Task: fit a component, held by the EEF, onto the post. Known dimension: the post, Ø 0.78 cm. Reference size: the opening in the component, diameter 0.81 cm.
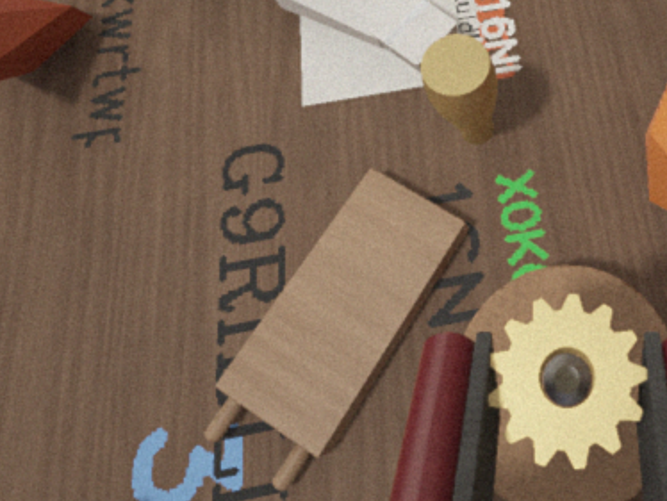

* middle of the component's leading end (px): [567, 380]
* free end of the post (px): [566, 379]
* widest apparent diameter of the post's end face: 28 px
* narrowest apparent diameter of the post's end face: 26 px
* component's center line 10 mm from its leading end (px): [566, 377]
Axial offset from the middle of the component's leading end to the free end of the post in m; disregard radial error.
Hard to tell when looking along the axis: probably 0.0000 to 0.0110 m. A look from the side would settle it.
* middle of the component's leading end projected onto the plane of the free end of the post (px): [566, 380]
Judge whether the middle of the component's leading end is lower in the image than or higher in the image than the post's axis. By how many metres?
0.0001 m lower
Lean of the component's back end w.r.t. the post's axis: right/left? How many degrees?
1° left
